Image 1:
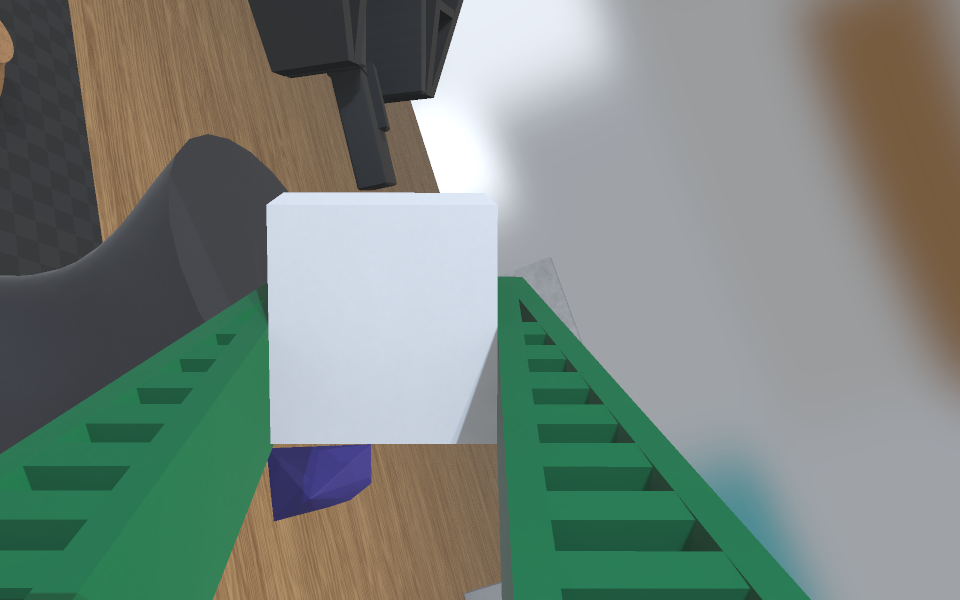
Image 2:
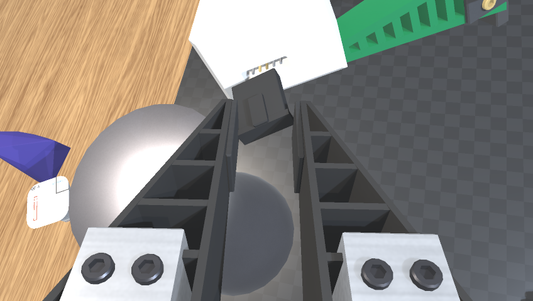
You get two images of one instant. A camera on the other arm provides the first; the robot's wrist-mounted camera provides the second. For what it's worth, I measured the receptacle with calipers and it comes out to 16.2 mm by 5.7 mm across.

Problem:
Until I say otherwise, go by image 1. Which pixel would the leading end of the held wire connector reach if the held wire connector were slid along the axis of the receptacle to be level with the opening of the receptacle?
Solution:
[379, 207]

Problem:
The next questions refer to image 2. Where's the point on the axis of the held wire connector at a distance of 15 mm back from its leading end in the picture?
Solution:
[263, 116]

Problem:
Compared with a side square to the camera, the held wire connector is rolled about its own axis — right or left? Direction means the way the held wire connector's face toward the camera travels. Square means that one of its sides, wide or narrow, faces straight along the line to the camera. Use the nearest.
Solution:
left

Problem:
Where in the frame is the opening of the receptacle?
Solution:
[266, 71]

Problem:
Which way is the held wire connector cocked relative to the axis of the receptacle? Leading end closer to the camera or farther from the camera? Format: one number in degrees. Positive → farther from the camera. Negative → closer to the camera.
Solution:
-8

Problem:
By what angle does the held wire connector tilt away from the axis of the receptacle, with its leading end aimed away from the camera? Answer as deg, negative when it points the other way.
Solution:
-8

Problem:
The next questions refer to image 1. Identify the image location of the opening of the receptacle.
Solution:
[376, 205]

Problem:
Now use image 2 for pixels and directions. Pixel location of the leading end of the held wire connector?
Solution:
[255, 81]

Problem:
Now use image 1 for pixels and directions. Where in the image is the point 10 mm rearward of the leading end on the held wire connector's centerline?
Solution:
[365, 129]

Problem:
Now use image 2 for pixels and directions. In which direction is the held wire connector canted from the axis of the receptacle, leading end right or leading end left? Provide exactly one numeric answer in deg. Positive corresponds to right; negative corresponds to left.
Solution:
-11

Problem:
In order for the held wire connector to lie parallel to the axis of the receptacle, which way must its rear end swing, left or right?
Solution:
left

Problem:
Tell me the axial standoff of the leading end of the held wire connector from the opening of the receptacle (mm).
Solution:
3.4

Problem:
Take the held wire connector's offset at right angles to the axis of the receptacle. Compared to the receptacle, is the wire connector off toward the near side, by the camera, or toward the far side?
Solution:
Toward the far side, 2.0 mm.

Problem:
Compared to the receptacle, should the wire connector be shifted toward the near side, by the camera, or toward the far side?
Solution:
Toward the near side, 2.0 mm.

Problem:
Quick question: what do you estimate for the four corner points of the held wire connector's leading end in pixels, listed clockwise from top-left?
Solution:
[230, 87], [274, 66], [280, 76], [238, 95]

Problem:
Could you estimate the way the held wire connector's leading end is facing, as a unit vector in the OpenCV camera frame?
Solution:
[-0.17, -0.81, 0.57]

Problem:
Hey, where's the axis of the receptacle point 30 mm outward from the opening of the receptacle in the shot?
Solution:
[265, 134]

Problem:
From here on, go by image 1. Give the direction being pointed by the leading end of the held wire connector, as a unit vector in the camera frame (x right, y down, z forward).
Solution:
[0.21, 0.97, 0.16]

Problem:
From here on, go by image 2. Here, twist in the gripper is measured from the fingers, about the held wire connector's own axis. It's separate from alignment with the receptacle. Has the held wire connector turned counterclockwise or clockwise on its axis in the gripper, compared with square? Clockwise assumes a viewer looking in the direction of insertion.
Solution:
counterclockwise

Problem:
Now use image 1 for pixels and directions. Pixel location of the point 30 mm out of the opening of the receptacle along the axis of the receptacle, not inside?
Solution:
[374, 21]

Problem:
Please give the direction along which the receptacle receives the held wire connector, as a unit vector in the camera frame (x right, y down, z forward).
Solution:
[0.00, 1.00, 0.06]

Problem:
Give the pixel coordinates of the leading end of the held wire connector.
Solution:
[378, 187]

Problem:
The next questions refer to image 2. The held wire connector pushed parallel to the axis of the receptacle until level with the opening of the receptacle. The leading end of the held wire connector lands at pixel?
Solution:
[255, 75]

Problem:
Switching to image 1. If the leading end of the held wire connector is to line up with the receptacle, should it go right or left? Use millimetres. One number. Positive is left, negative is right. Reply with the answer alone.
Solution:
0.5

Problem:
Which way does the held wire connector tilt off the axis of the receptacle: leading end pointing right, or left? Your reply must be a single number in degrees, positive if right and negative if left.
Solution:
13

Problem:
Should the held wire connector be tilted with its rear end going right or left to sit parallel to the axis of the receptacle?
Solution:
right
